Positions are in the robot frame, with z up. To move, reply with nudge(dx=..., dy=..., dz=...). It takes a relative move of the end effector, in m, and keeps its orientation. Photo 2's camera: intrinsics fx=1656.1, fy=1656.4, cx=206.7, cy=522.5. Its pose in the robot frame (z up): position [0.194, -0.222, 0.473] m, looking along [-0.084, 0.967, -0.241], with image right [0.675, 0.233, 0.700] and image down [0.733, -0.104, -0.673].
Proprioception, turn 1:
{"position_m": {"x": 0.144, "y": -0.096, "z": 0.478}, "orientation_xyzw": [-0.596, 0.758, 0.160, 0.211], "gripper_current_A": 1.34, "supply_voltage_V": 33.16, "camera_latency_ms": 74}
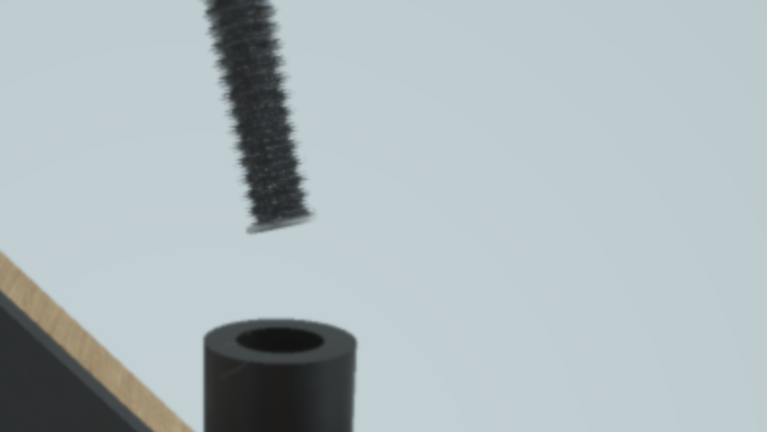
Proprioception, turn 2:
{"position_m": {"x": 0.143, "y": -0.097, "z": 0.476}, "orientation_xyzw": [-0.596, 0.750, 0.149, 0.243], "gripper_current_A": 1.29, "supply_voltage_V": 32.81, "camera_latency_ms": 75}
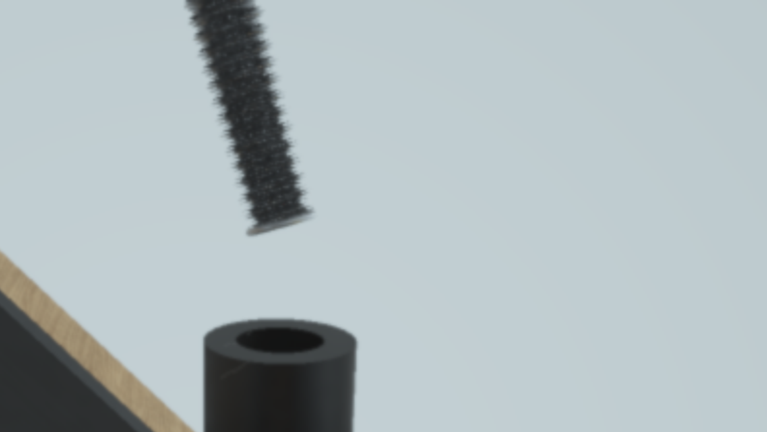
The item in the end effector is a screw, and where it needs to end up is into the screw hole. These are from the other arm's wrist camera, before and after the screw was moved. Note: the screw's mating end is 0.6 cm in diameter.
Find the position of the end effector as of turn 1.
{"x": 0.144, "y": -0.096, "z": 0.478}
